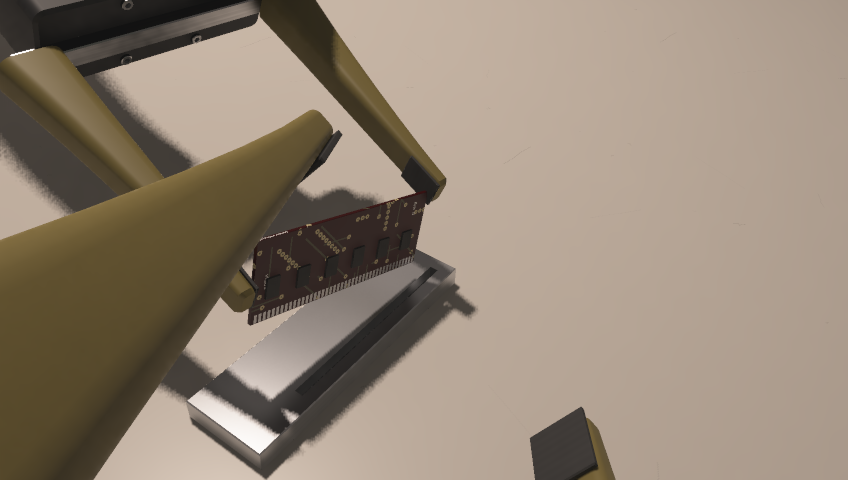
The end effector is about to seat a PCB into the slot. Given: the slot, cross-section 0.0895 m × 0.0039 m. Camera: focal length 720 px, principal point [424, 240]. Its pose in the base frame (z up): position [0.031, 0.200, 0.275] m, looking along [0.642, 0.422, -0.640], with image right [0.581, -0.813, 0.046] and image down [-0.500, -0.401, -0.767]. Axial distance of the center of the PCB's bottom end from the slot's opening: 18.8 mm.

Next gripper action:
Tilt the PCB's upper end 9.2 degrees to the left and 10.8 degrees toward the viewer, pivoting on its lower end. Roll it 7.8 degrees anticlockwise, as seen from its upper end. Shift the PCB 13.5 mm to the right and 2.0 mm toward the viewer. Then push it straight in.
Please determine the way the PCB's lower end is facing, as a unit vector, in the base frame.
[-0.24, 0.00, -0.97]
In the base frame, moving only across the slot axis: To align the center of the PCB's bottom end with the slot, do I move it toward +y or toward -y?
-y
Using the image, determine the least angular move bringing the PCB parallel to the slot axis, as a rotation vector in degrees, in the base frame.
[0, -14, 0]
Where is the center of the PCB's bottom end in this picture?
[338, 289]
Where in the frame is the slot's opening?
[372, 324]
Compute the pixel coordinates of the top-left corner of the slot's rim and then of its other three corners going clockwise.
[294, 390], [430, 266], [437, 270], [302, 395]
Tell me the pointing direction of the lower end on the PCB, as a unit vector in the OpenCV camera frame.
[-0.19, 0.87, 0.46]
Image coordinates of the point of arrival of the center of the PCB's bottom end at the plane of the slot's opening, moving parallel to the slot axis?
[340, 322]
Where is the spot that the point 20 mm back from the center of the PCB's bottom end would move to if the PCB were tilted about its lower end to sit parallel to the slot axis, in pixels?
[337, 252]
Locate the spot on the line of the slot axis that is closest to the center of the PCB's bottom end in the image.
[372, 292]
